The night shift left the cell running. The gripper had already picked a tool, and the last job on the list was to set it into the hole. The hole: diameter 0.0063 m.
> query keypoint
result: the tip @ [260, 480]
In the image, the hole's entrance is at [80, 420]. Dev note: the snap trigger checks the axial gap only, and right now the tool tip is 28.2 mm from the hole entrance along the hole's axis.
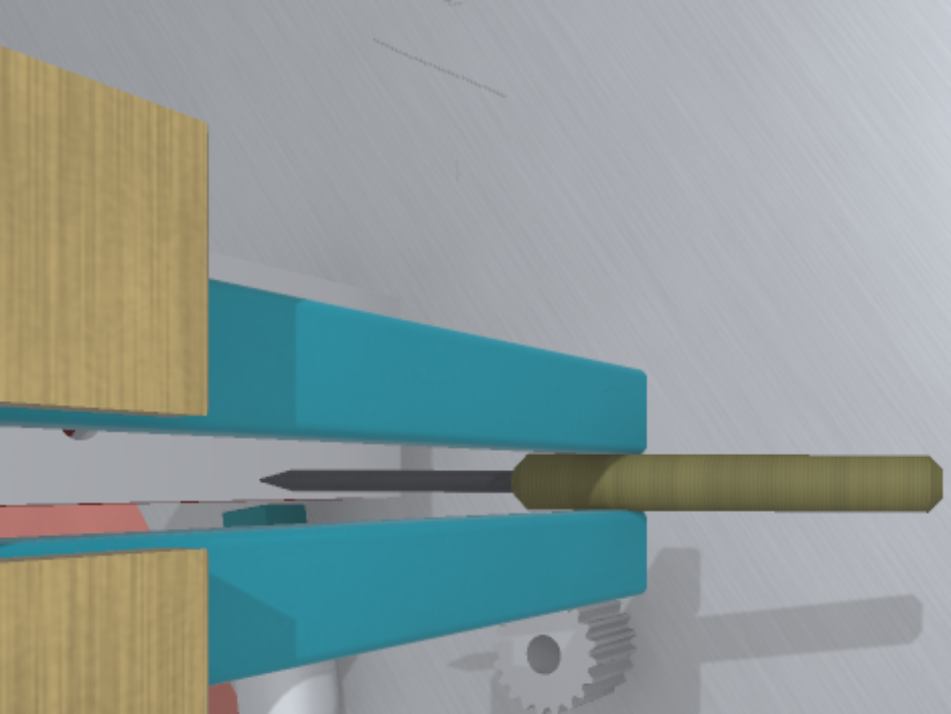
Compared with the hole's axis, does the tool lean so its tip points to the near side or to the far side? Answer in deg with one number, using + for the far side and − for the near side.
-16
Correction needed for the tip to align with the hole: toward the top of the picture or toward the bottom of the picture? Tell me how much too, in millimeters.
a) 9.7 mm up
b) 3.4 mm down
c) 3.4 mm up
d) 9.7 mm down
a
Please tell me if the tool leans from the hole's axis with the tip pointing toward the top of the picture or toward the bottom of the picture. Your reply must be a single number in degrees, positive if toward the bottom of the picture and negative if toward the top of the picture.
-1
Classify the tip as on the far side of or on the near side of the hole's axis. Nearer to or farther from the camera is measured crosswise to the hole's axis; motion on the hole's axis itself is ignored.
far side
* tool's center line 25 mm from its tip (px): [420, 481]
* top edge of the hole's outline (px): [79, 399]
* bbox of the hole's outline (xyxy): [58, 399, 100, 440]
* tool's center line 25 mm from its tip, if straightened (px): [392, 480]
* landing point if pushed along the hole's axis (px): [126, 480]
